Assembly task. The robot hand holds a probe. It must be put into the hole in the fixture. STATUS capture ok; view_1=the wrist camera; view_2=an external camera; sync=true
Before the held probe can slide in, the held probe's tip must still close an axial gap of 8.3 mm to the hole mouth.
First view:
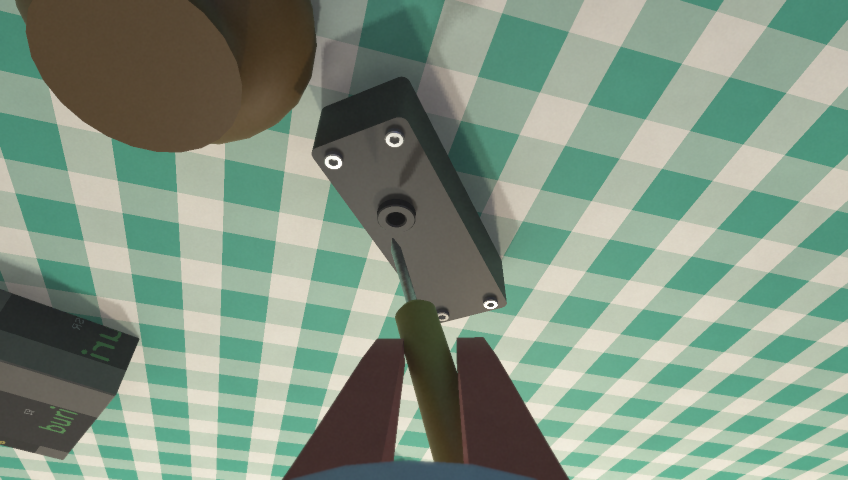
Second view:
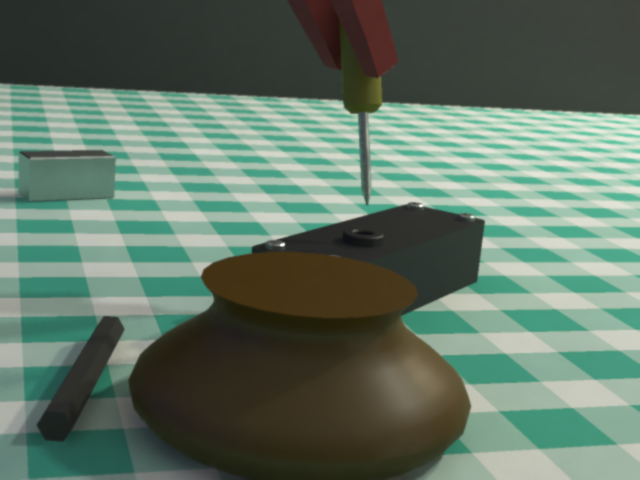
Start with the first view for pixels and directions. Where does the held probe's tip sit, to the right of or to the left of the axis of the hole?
left
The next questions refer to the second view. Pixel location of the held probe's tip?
(367, 205)
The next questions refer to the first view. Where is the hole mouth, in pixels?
(396, 219)
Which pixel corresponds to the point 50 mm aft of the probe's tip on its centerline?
(435, 379)
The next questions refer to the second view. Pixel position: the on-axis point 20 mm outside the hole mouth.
(370, 166)
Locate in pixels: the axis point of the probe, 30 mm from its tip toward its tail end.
(362, 104)
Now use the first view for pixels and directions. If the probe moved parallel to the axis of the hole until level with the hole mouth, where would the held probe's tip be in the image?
(393, 219)
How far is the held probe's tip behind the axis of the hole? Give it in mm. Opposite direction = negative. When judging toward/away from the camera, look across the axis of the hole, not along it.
0
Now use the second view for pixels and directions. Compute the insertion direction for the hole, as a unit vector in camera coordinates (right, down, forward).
[-0.08, 0.96, 0.25]
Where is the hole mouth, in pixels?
(363, 232)
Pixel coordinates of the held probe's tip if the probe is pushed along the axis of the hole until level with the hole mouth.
(364, 232)
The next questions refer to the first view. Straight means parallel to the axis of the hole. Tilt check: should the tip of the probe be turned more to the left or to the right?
right
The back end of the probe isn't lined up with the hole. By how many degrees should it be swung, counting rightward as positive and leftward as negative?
-15°
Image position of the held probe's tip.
(392, 238)
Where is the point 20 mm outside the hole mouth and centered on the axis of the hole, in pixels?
(393, 267)
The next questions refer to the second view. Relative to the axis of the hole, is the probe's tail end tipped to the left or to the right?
left
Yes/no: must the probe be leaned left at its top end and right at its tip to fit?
no
